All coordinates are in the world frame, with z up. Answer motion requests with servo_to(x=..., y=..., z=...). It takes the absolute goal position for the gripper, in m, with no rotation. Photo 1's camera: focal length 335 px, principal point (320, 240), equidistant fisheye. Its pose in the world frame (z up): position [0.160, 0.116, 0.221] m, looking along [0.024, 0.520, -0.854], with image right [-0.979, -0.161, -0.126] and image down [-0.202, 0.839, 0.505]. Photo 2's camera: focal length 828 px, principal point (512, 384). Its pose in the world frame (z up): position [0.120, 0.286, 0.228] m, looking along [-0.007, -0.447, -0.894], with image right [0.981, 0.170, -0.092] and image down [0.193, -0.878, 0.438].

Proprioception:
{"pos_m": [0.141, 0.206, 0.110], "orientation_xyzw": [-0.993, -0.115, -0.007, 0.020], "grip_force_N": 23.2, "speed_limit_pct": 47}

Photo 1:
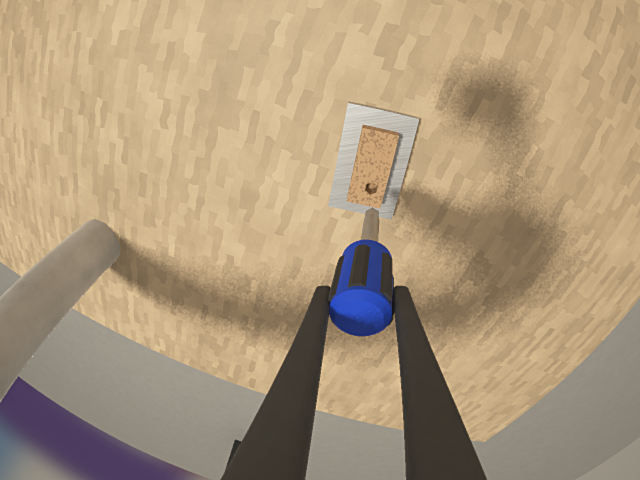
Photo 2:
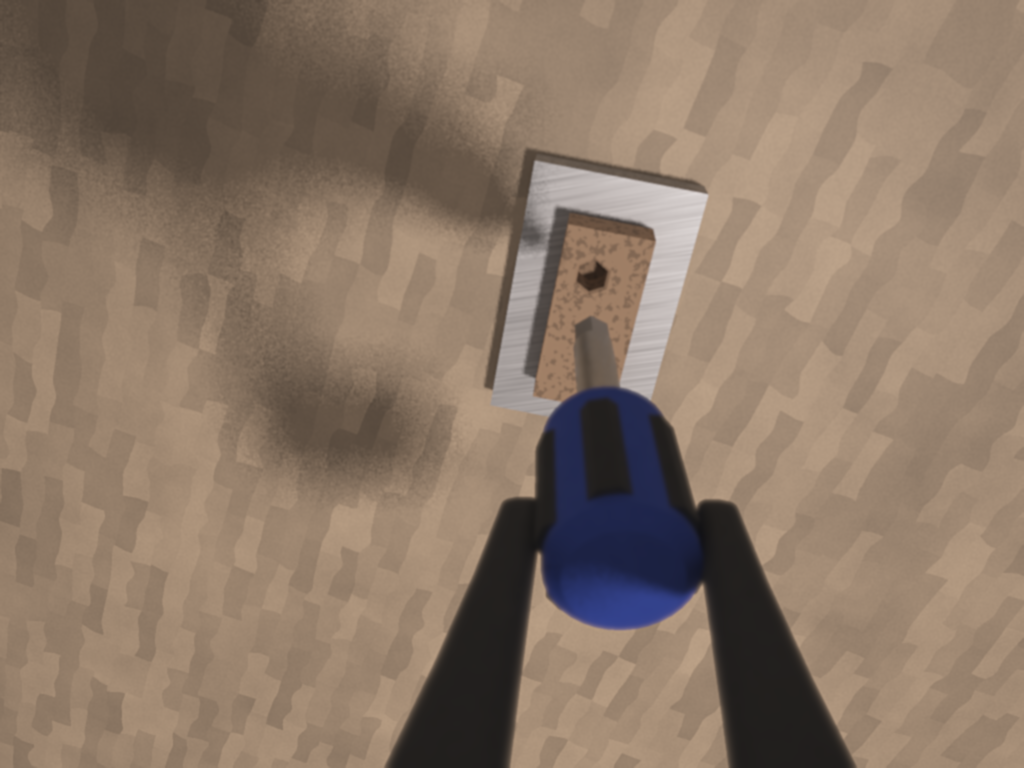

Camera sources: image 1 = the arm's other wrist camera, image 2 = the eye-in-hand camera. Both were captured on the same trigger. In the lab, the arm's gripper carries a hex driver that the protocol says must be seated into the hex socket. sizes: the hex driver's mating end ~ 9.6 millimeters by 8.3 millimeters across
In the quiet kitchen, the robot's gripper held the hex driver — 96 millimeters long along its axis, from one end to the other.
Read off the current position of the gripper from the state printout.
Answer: [0.141, 0.206, 0.110]

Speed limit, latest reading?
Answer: 47%

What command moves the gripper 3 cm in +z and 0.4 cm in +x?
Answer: servo_to(x=0.145, y=0.206, z=0.140)

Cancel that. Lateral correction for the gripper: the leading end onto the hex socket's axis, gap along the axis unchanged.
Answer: servo_to(x=0.141, y=0.206, z=0.110)
